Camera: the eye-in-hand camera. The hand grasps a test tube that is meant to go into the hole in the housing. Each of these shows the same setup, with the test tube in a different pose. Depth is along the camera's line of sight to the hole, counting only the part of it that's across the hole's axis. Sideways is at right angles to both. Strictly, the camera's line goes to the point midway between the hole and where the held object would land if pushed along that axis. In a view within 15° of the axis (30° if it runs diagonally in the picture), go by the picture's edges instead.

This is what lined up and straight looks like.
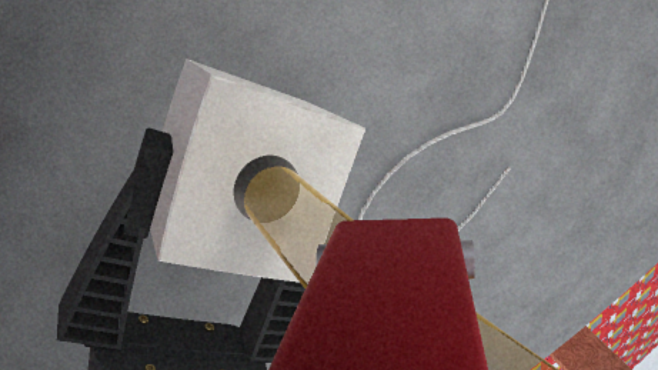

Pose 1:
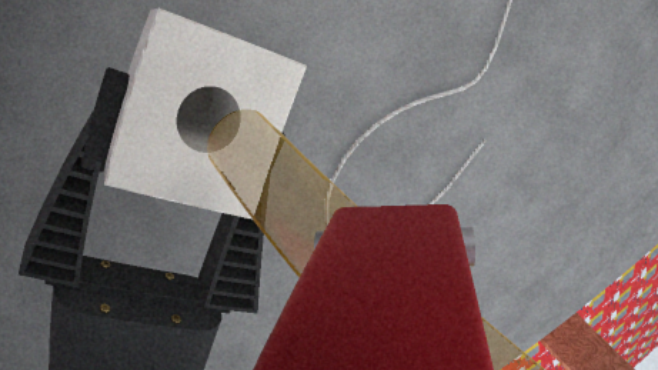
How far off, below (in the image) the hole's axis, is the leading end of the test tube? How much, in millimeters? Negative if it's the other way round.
0.0
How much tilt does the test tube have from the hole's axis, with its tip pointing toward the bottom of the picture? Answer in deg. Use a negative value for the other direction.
-16
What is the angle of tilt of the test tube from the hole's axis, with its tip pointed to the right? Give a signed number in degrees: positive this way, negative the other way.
-8
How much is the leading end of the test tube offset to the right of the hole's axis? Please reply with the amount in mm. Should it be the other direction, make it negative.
3.1
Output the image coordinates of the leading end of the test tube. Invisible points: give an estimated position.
(238, 140)
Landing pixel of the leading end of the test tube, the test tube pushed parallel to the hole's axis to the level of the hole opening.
(217, 118)
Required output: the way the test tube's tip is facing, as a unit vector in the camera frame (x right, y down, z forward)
[-0.69, -0.49, 0.53]

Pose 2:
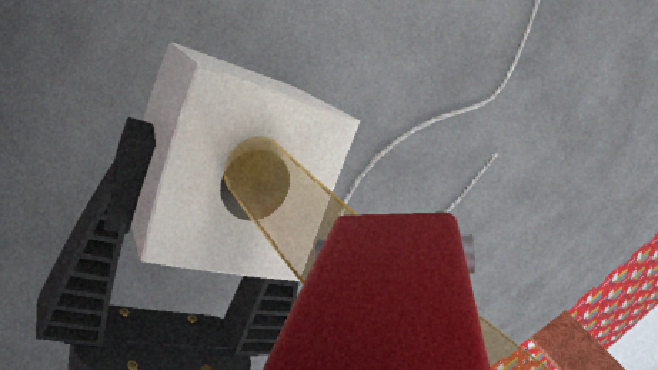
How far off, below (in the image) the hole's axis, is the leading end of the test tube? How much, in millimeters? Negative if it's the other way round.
-6.6
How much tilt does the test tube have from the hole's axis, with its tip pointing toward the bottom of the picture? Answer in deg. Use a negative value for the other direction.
-5
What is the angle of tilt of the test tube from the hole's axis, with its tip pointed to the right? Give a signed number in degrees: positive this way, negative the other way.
-2
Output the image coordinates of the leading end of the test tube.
(254, 167)
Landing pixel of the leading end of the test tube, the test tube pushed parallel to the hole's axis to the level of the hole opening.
(253, 165)
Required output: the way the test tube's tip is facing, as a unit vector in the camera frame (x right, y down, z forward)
[-0.67, -0.40, 0.63]

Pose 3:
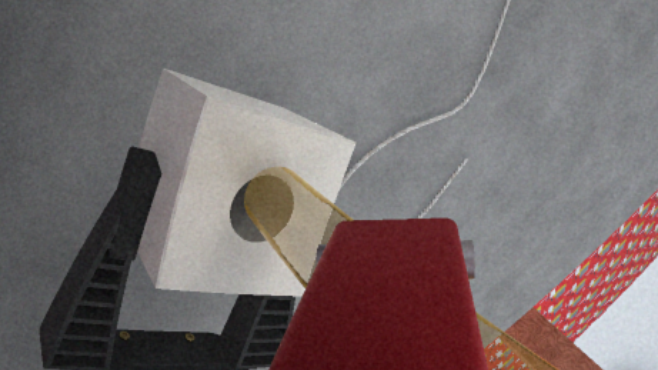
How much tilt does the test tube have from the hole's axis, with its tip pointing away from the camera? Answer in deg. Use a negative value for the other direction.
7
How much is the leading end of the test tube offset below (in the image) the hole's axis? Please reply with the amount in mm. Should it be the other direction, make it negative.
-5.4
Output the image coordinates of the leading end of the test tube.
(274, 196)
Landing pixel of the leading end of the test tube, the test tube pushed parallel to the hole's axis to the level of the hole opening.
(269, 192)
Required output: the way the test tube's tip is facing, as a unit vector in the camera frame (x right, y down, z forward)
[-0.62, -0.28, 0.73]

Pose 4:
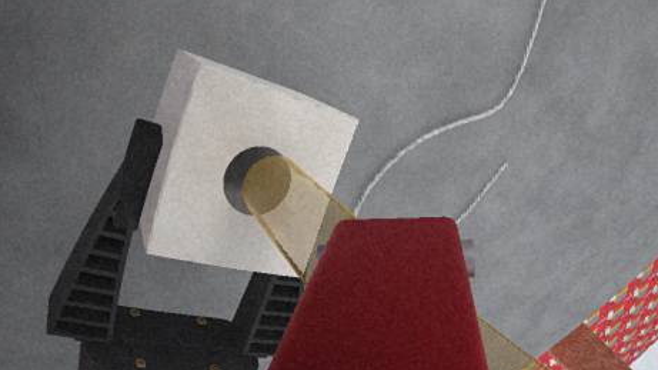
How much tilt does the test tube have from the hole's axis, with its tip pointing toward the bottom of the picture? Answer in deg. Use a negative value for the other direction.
-2
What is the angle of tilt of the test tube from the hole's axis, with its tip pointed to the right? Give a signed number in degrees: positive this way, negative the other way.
0
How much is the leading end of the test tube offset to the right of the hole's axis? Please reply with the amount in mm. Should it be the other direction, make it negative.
2.9
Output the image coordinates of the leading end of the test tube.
(272, 185)
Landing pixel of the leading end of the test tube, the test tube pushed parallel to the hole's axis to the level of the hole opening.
(266, 179)
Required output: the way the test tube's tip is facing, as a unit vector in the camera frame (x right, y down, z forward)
[-0.62, -0.32, 0.71]

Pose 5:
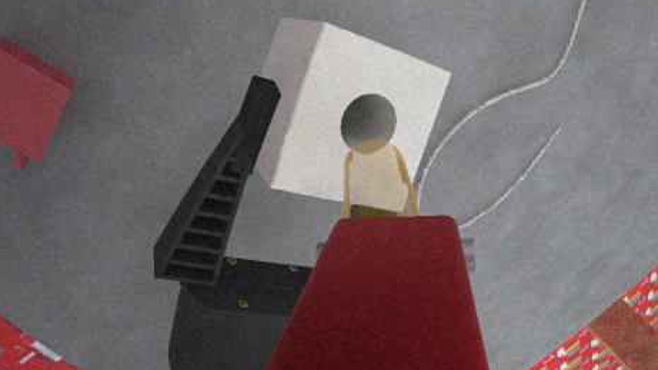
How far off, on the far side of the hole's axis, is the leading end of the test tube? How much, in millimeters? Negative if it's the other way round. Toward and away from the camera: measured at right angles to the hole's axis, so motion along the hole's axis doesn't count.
-3.2
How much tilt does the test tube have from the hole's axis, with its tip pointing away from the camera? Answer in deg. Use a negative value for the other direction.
17
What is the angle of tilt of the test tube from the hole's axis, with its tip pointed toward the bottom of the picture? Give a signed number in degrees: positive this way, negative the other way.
-16
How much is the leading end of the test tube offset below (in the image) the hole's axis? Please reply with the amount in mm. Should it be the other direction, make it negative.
11.9
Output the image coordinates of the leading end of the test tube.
(374, 167)
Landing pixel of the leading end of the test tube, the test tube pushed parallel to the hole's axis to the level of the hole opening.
(346, 148)
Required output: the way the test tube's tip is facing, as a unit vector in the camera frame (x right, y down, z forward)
[-0.21, -0.39, 0.90]
